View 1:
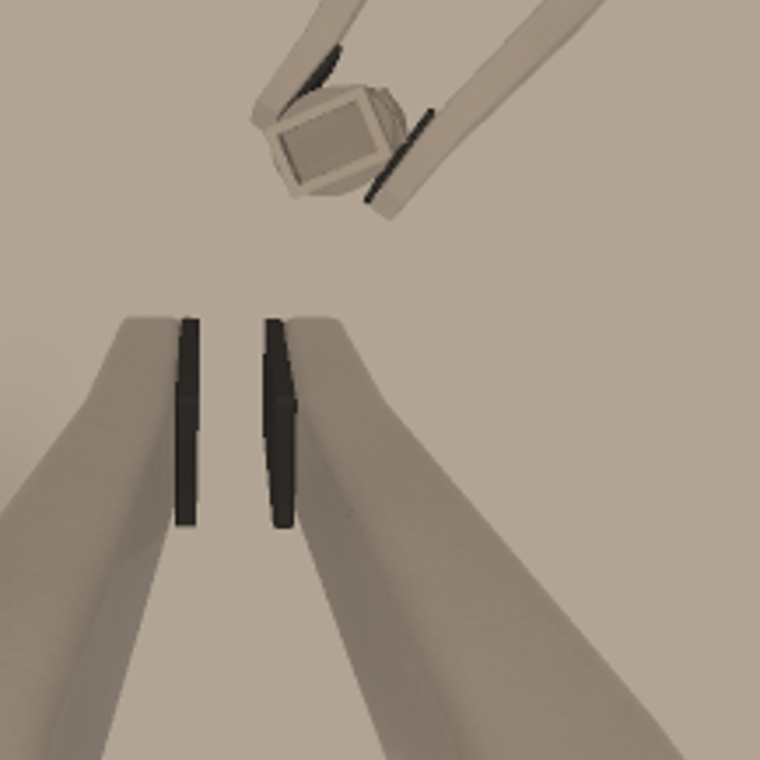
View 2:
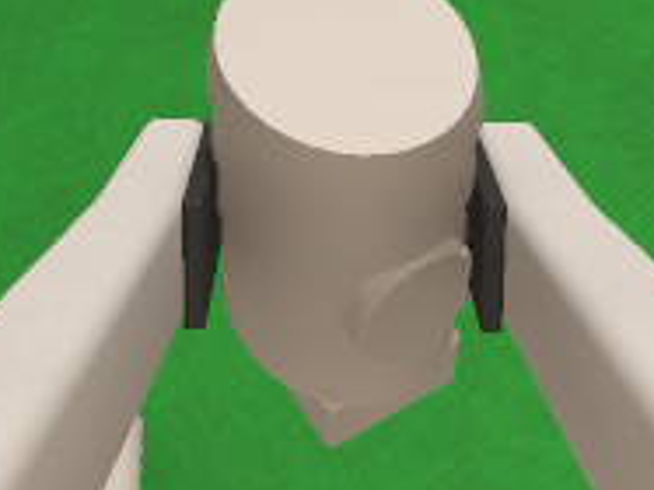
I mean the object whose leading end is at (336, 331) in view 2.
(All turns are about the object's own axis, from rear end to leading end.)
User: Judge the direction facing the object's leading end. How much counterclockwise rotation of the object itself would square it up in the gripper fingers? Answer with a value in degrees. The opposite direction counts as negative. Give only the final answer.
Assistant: 31.9
